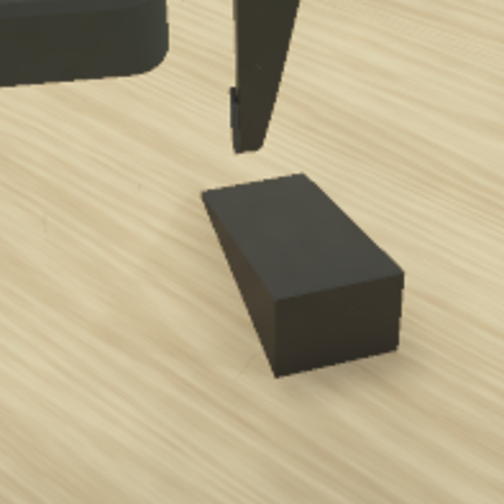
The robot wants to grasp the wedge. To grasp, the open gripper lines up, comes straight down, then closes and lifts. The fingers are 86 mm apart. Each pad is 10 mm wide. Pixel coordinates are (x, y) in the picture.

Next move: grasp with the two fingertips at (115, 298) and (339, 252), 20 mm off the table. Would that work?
No
